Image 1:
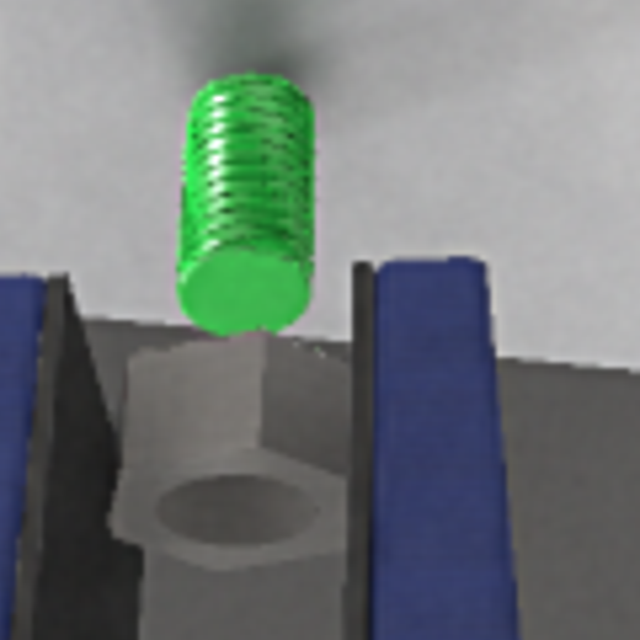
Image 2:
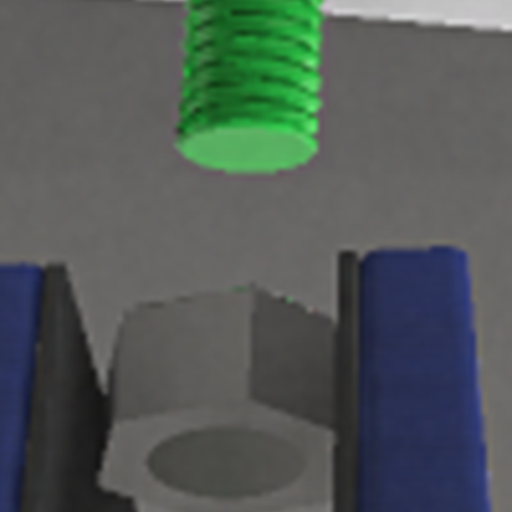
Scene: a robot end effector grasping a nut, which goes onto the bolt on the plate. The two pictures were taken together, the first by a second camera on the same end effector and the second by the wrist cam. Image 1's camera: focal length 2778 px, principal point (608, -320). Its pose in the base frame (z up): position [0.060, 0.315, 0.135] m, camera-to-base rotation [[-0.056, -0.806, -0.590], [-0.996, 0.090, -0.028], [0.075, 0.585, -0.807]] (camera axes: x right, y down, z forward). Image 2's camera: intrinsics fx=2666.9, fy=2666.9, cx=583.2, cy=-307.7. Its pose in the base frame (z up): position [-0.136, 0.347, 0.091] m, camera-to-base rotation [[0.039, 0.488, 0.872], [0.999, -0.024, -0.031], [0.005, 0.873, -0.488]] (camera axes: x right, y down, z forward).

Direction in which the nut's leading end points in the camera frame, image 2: [-0.04, -0.75, 0.66]
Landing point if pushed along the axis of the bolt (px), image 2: (243, 172)
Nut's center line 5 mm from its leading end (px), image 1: (237, 509)

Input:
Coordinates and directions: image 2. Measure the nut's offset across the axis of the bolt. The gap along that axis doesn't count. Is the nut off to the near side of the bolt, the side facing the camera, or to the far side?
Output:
far
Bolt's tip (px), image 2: (246, 150)
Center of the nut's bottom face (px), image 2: (232, 346)
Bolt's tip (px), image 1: (244, 295)
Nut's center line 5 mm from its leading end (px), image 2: (227, 461)

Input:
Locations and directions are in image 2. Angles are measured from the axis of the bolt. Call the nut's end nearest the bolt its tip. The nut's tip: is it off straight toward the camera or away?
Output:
Away, by 13°.

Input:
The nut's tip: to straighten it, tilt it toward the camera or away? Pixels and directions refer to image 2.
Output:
Toward, by 13°.

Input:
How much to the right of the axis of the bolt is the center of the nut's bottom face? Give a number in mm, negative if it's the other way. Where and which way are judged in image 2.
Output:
0
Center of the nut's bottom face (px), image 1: (243, 391)
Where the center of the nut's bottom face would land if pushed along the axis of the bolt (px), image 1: (249, 251)

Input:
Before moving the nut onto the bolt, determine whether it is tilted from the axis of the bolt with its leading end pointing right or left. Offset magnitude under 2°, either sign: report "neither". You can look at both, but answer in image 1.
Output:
neither
